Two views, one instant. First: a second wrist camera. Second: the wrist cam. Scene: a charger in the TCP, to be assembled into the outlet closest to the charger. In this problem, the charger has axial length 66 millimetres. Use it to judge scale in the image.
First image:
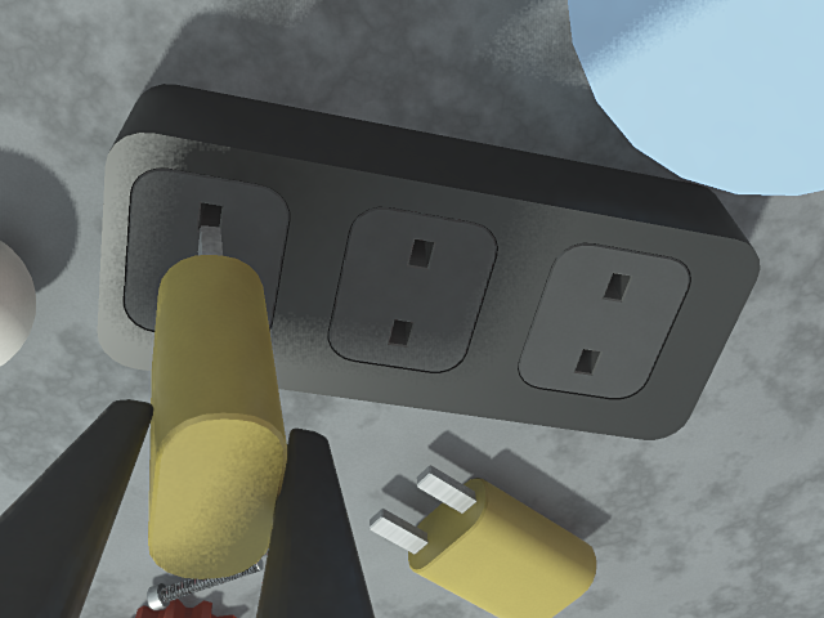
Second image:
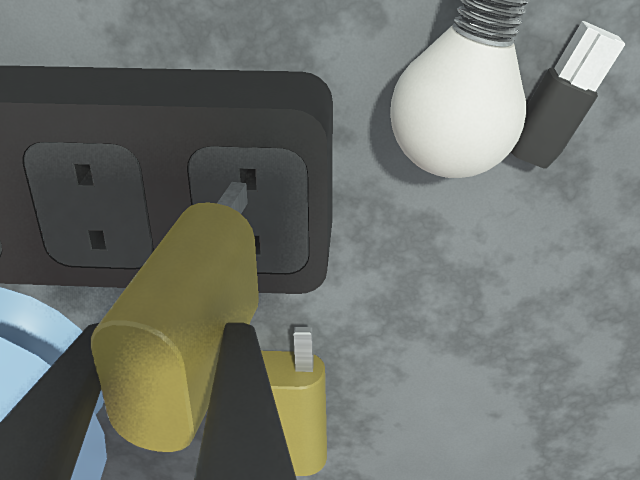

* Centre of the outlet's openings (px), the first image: (204, 261)
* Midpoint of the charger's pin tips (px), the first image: (203, 282)
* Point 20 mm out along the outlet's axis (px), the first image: (191, 311)
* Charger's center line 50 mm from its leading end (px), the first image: (212, 436)
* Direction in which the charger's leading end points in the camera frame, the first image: [-0.22, -0.56, 0.80]
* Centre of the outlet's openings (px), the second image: (250, 213)
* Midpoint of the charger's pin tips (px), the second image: (243, 226)
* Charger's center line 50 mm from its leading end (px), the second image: (173, 341)
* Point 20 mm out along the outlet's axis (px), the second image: (239, 252)
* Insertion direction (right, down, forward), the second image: [0.06, -0.55, 0.84]
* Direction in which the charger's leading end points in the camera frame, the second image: [0.22, -0.54, 0.81]
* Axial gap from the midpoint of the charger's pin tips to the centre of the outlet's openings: 7.6 mm
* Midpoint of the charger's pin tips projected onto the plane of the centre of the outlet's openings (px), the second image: (247, 212)
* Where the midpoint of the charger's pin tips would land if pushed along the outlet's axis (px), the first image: (208, 264)
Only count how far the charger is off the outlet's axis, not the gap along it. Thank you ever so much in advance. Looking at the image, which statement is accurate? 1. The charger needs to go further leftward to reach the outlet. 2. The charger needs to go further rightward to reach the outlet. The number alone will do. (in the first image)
1
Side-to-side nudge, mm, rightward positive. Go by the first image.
-0.9 mm
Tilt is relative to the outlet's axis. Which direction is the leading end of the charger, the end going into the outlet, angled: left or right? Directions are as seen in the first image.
left
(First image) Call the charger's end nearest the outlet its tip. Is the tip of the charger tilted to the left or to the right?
The tip is tilted to the left.
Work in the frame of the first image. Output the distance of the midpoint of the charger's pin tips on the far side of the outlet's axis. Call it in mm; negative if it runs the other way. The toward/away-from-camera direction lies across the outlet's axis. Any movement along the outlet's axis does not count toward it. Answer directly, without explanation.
0.4
